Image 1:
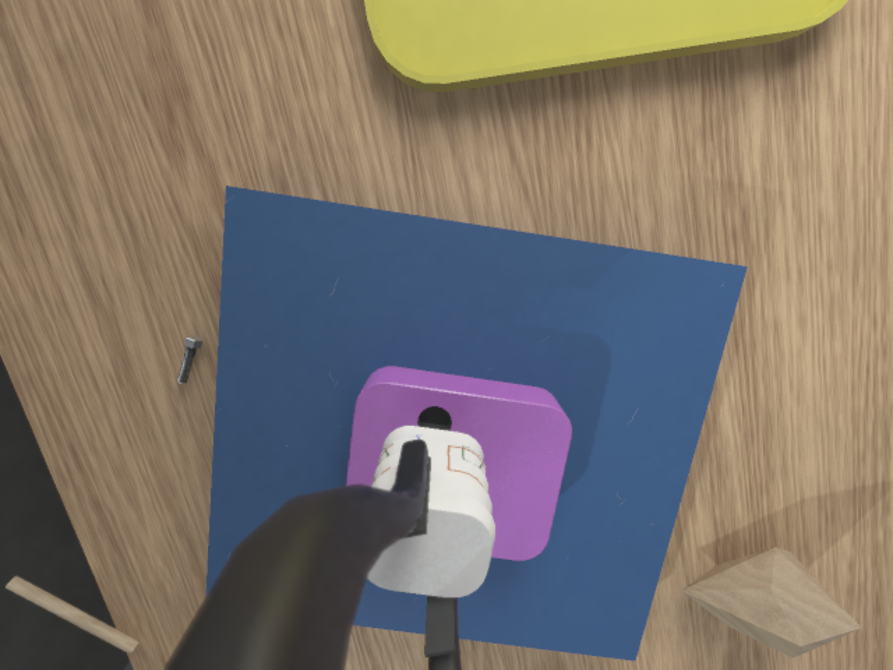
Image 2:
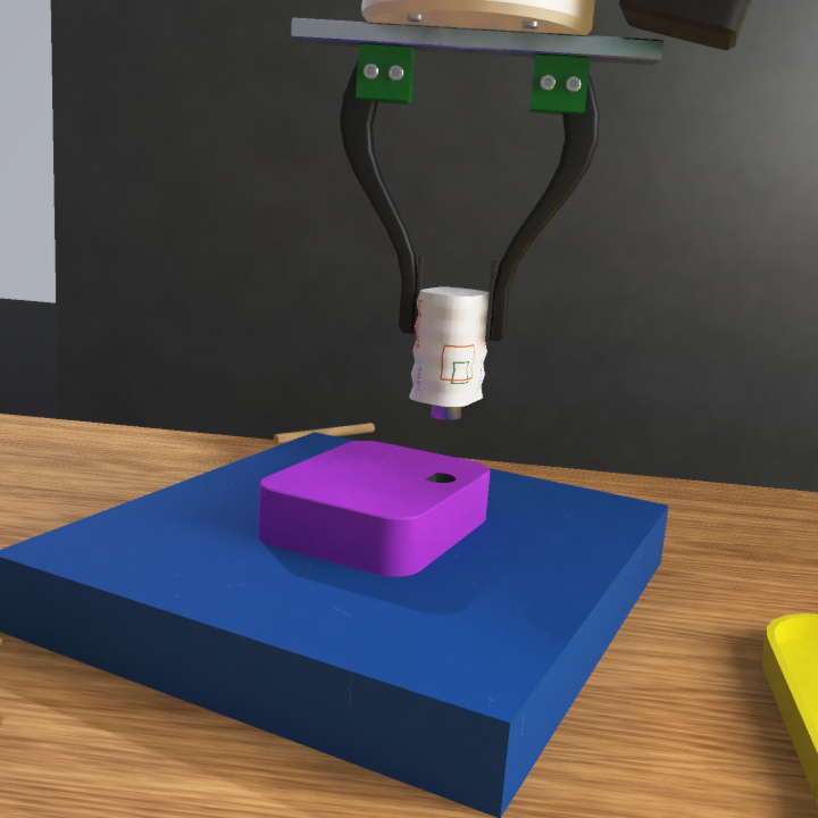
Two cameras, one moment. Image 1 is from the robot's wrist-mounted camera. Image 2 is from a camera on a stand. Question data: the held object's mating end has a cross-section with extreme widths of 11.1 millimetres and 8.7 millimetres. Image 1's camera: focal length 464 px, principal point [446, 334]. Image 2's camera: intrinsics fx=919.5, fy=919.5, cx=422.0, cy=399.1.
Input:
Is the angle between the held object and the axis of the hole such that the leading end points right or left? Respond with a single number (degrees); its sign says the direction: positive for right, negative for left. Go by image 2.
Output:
0

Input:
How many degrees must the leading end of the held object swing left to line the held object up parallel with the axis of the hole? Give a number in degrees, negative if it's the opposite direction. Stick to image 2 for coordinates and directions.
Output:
0

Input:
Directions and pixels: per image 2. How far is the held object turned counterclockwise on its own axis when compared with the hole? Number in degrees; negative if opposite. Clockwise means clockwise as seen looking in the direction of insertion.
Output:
0

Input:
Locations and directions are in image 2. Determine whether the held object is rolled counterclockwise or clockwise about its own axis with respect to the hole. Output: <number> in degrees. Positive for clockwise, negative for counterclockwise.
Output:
0
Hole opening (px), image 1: [434, 422]
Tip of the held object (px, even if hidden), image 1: [432, 453]
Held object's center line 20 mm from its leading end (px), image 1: [429, 489]
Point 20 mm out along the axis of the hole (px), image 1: [432, 449]
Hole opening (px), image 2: [439, 477]
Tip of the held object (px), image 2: [444, 416]
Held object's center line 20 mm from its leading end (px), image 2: [449, 359]
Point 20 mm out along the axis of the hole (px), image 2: [444, 422]
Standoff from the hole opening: 22 mm
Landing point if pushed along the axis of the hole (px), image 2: [439, 477]
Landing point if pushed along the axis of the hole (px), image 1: [434, 422]

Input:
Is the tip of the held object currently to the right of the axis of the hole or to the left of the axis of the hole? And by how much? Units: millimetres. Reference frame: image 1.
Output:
0 mm
